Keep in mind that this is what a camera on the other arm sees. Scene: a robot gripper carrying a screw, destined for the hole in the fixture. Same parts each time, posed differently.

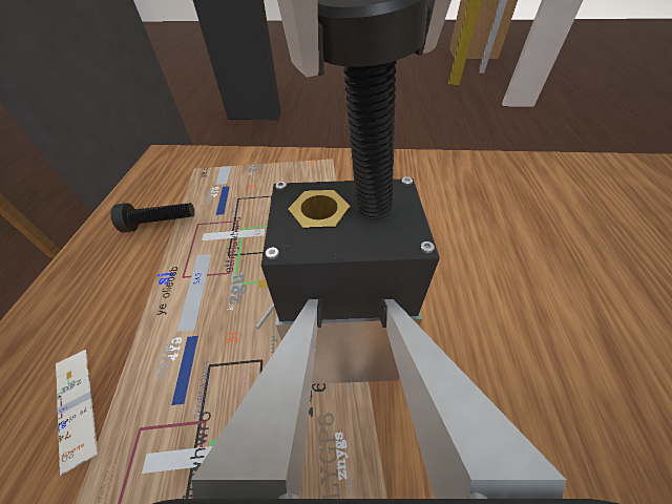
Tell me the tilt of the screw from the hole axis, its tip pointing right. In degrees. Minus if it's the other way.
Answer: 6
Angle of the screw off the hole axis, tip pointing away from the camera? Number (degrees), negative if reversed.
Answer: 3
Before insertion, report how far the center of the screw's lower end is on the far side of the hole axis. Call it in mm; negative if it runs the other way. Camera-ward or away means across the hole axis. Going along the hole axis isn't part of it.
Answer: -2
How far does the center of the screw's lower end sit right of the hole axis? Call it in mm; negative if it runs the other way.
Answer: 31
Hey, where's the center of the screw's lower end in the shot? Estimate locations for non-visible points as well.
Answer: [374, 207]
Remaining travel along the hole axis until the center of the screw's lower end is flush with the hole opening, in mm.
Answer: 2 mm

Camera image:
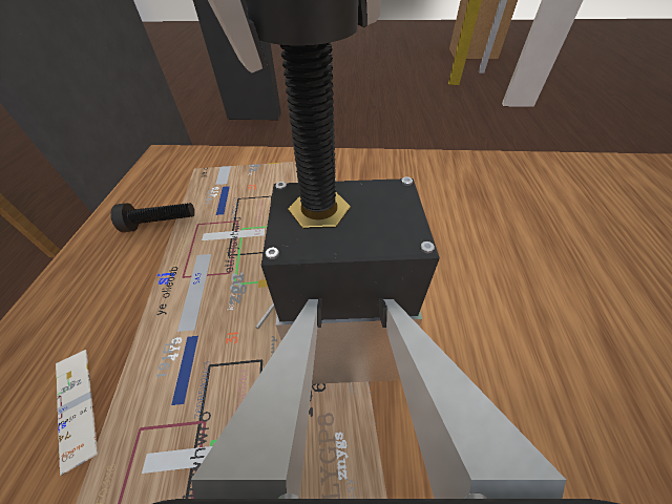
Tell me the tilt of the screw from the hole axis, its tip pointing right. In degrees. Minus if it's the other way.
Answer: 0
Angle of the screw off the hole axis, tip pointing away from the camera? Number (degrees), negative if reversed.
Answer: 0
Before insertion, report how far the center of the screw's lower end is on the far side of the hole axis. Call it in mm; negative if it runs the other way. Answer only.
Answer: 0
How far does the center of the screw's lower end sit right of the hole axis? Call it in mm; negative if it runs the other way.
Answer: 0
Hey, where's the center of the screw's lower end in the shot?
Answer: [318, 201]
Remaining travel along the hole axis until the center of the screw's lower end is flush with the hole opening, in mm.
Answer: 5 mm

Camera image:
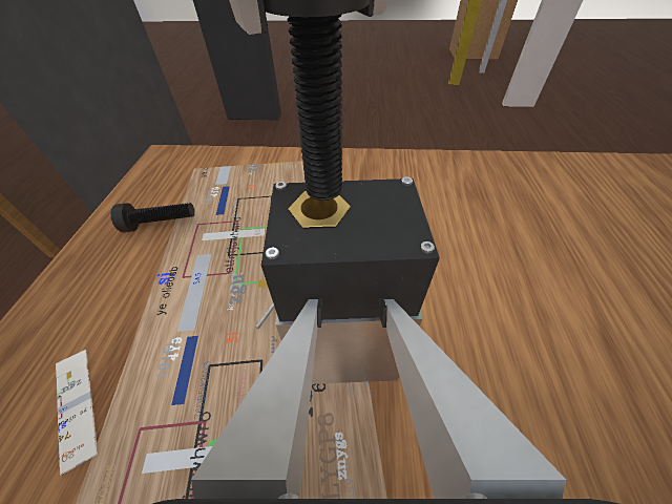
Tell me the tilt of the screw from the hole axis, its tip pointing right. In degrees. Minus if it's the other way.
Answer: 0
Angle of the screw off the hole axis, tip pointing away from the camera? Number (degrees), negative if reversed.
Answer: 0
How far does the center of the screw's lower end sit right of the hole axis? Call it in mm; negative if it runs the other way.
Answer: 3
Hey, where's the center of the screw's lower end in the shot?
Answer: [324, 189]
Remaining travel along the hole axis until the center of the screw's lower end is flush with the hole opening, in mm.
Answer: 12 mm

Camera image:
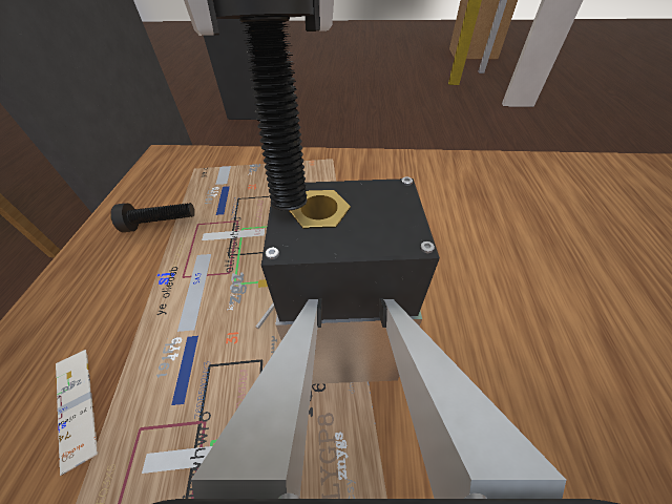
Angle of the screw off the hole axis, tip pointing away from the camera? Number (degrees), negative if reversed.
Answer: -14
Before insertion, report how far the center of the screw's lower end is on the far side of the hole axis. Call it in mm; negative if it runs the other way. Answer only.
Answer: -3
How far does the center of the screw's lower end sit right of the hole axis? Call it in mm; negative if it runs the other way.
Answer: -16
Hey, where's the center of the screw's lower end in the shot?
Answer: [289, 202]
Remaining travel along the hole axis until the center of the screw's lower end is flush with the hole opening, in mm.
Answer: 8 mm
